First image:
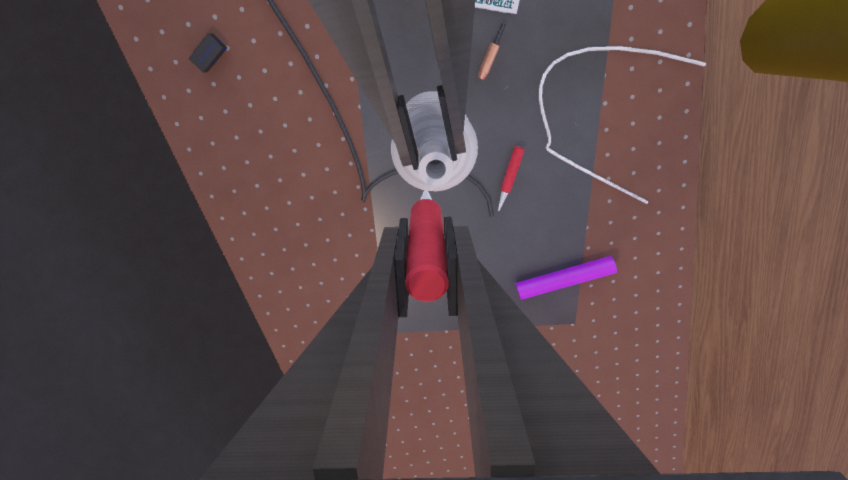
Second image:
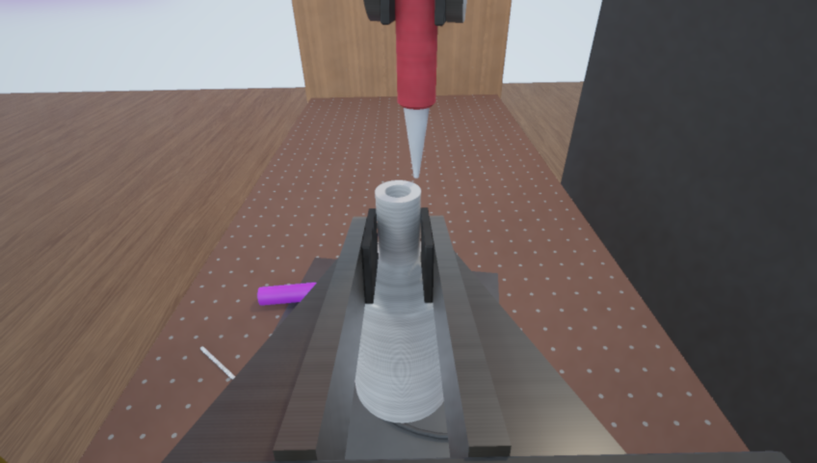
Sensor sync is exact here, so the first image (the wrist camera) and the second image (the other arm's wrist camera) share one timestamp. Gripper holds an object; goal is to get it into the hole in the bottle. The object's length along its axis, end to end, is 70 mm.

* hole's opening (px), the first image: (435, 169)
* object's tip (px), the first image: (425, 191)
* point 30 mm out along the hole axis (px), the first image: (437, 195)
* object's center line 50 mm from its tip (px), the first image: (426, 248)
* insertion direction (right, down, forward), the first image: [0.00, -0.43, 0.90]
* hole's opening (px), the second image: (397, 191)
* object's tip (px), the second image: (416, 176)
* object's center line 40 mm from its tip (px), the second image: (416, 34)
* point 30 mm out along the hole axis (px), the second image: (395, 86)
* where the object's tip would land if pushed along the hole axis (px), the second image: (416, 179)
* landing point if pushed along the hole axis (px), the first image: (425, 190)

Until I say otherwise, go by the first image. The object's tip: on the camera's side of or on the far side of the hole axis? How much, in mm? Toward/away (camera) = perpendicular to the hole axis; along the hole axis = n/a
far side, 8.3 mm

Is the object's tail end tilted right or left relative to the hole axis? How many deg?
0°

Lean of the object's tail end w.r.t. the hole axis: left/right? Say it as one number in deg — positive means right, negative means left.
0
